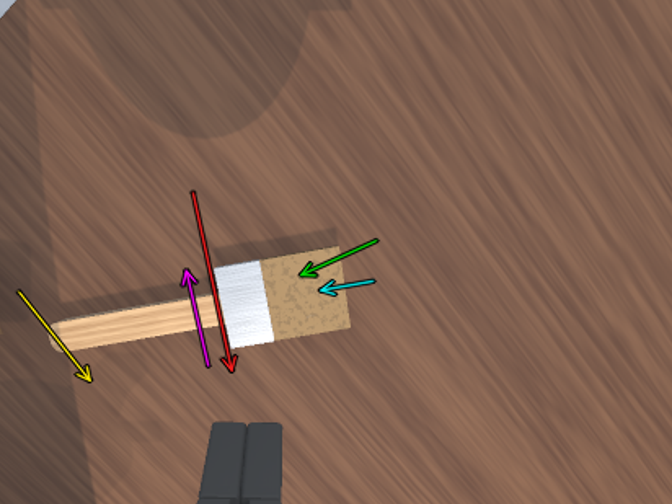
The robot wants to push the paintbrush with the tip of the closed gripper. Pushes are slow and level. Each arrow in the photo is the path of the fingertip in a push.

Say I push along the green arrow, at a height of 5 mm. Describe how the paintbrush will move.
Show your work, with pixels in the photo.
The push goes from (376, 240) to (301, 274).
In the photo, it goes mostly left.
The center of mass is at (226, 306).
The push's line passes through the center of mass.
Pushing left, through the center of mass, slides it with almost no turn.
Answer: It slides along with almost no turn.
